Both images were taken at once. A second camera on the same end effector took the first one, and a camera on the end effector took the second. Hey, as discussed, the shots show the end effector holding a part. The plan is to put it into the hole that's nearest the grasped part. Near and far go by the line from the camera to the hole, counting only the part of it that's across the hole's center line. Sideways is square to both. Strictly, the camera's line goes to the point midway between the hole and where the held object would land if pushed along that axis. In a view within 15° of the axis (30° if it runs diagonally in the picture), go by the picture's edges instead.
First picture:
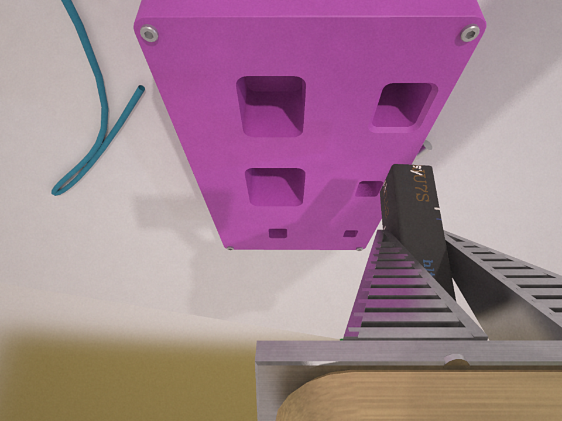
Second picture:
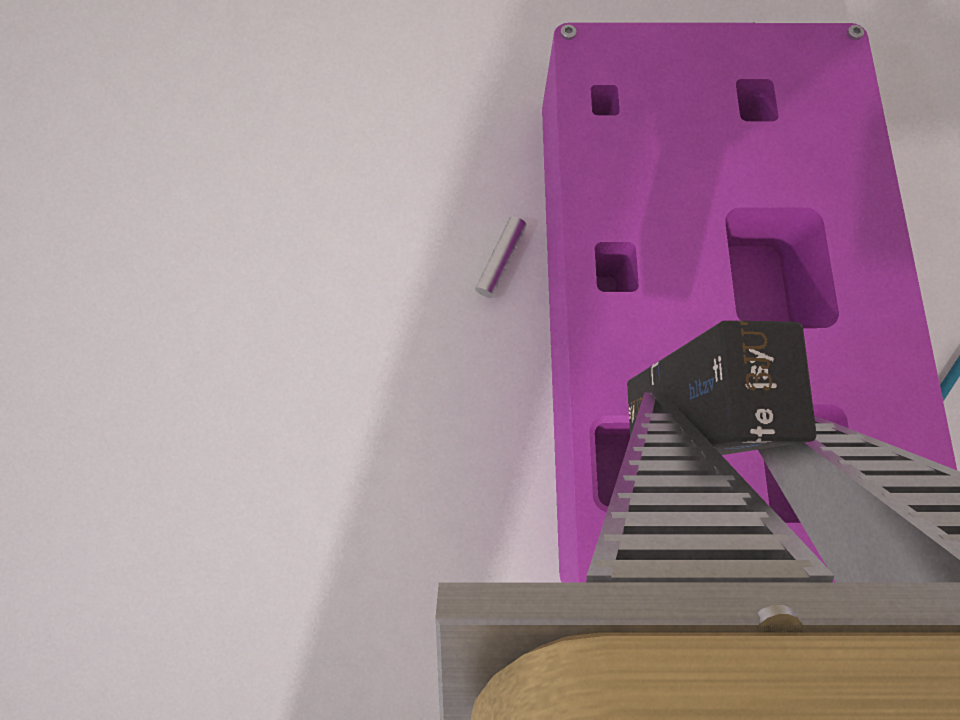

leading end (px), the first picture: (404, 179)
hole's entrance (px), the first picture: (400, 110)
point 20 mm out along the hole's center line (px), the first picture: (408, 147)
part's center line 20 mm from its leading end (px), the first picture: (409, 221)
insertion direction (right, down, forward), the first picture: [0.01, -0.88, 0.47]
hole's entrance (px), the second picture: (630, 463)
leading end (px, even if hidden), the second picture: (657, 419)
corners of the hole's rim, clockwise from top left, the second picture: (595, 421), (659, 421), (666, 506), (599, 506)
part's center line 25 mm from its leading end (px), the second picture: (697, 405)
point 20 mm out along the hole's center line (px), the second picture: (648, 457)
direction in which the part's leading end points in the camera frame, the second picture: [-0.07, 0.23, 0.97]
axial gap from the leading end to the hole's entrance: 29.8 mm
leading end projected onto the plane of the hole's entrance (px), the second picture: (629, 434)
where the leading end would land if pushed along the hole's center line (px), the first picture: (394, 124)
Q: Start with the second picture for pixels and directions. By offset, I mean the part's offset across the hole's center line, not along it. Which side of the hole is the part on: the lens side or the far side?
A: the far side
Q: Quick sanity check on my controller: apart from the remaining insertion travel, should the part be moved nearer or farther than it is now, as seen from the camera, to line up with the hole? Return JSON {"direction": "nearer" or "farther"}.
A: {"direction": "nearer"}
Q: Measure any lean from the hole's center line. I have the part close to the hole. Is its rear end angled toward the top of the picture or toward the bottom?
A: Bottom
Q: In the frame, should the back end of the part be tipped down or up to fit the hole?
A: up
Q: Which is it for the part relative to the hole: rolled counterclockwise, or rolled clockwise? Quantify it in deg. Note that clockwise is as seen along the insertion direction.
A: 0°
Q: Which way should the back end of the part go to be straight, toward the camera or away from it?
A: Toward the camera, by 2°.
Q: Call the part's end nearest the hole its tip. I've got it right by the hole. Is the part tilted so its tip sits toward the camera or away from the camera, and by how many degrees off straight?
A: Tip toward the camera, 2°
